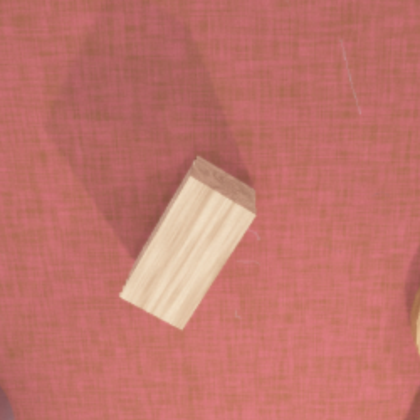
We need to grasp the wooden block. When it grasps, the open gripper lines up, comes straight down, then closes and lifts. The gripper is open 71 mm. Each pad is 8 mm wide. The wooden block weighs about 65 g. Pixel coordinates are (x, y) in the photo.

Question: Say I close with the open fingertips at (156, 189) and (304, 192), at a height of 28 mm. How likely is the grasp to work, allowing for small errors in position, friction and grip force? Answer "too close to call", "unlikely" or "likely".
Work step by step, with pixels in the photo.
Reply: Way in: clear.
The fingers overlap it by 18 mm from their tips.
They meet a corner or a slope.
That's too steep for friction to hold.
Answer: unlikely
